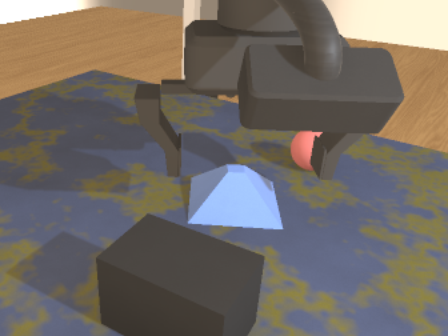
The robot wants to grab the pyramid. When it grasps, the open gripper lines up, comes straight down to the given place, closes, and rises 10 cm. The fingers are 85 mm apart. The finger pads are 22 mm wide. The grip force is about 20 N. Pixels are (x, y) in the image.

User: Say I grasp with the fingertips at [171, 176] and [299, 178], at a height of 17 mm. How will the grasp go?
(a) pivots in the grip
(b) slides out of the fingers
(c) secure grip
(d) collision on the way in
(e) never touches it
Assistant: b
